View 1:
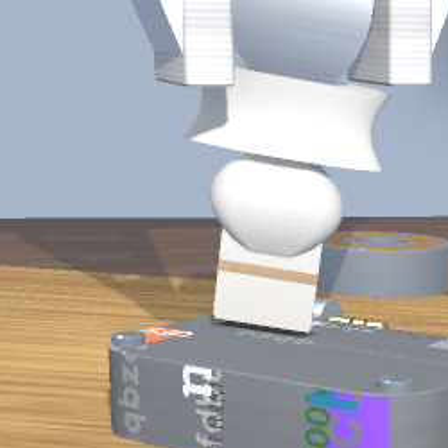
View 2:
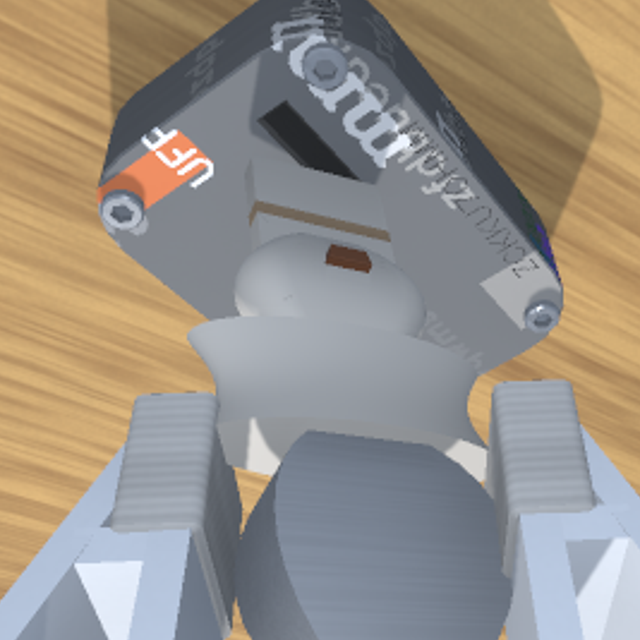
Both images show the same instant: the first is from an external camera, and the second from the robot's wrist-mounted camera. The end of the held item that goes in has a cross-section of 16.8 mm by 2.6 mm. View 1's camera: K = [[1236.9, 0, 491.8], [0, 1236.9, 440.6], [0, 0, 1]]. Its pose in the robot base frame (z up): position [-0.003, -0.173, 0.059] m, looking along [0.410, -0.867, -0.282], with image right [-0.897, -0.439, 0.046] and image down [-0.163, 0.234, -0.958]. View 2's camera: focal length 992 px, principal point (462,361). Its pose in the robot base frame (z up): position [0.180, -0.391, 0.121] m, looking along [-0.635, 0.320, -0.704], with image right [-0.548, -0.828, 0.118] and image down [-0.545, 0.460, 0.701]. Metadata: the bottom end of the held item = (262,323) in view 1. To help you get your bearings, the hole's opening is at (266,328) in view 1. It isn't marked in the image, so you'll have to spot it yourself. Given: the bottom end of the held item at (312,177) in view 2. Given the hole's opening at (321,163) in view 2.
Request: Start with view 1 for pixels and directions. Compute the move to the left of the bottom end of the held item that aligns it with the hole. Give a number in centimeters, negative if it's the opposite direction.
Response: -0.1
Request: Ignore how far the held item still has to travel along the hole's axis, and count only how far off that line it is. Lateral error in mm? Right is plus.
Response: -1 mm
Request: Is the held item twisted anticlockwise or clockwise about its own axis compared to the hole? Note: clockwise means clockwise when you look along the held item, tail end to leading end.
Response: anticlockwise
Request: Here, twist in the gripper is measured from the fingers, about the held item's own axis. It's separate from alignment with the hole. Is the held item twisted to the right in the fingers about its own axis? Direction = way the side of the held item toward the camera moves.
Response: no
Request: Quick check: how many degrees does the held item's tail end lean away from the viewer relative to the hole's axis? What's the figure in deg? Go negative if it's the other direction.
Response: -5
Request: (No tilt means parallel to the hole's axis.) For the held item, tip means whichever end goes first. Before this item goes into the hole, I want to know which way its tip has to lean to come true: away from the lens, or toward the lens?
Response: Toward the lens
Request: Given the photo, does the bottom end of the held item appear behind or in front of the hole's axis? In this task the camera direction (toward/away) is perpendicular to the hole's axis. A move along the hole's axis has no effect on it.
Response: in front
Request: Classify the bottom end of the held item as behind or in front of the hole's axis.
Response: in front
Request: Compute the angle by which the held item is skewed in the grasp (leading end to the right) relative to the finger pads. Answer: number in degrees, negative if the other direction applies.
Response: -7
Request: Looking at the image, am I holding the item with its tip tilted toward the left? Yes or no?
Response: Yes
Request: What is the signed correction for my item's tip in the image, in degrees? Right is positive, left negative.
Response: 7°
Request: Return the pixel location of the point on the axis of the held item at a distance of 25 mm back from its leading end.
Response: (279,180)
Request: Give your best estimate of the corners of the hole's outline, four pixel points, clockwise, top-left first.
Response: (220,324), (232,321), (314,333), (303,336)
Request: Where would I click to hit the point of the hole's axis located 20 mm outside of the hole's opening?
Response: (266,213)
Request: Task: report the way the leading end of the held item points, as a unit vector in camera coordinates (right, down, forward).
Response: [-0.18, 0.93, 0.33]
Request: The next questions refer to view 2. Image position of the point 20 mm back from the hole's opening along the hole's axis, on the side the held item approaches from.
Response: (324,264)
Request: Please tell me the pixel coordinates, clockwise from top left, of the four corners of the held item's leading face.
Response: (254,154), (374,185), (367,199), (247,169)
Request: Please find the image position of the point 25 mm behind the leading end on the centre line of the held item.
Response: (337,327)
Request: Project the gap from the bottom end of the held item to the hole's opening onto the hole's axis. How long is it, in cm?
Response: 0.1 cm
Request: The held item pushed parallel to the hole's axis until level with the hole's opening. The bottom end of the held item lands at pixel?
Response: (312,171)
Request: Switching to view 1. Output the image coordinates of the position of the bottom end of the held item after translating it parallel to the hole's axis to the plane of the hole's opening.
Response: (262,330)
